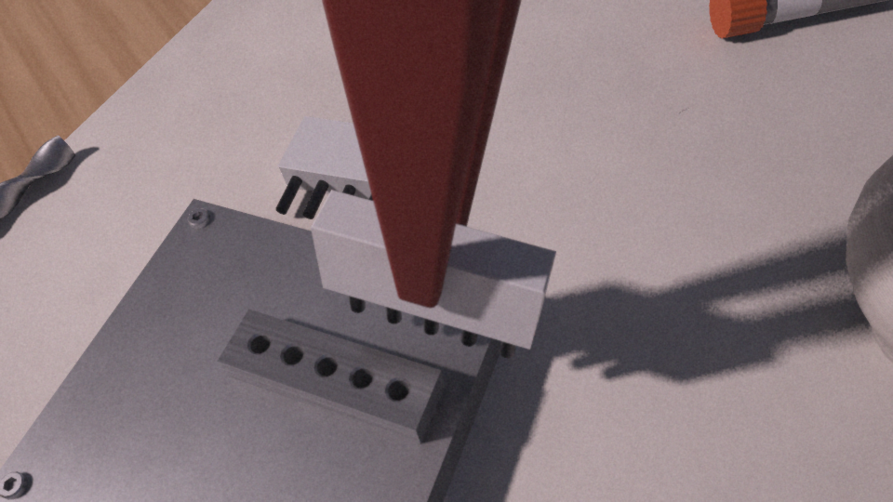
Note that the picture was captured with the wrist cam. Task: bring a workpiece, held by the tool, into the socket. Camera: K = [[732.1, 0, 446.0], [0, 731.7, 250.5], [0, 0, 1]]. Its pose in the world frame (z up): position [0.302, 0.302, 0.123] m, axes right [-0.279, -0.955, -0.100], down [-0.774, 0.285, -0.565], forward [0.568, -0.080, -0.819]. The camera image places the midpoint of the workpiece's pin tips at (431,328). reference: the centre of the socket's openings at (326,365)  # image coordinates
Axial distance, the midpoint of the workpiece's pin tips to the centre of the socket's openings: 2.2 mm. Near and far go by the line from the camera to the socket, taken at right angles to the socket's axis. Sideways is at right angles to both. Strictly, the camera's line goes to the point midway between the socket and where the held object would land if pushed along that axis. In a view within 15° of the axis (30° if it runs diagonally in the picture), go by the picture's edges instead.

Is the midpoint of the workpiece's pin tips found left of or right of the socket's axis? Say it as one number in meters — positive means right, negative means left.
+0.022
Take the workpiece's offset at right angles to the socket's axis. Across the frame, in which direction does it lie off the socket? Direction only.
right
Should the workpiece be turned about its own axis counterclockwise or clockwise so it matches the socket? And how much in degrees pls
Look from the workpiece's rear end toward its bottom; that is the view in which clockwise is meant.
clockwise, 3.4°
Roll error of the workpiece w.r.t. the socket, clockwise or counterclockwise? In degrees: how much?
counterclockwise, 3.4°
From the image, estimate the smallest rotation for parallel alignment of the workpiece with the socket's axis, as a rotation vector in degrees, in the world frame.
[-7, 1, 0]
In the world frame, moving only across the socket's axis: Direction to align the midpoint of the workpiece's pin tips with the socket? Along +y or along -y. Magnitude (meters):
+y, 0.022 m
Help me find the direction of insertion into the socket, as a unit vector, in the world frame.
[0.00, 0.00, -1.00]
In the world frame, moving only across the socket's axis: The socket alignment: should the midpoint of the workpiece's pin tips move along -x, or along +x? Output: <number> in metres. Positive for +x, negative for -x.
0.000
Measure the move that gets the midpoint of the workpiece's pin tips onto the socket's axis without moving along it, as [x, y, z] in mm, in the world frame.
[0.1, 22.5, 0.0]
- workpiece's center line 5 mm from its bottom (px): (431,315)
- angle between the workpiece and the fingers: 0.3°
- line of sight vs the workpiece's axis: 29.6°
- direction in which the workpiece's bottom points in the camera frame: [-0.03, 0.58, 0.81]
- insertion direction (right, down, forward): [0.10, 0.57, 0.82]
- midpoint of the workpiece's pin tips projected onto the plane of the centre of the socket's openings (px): (432,333)
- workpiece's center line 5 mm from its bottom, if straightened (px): (428,316)
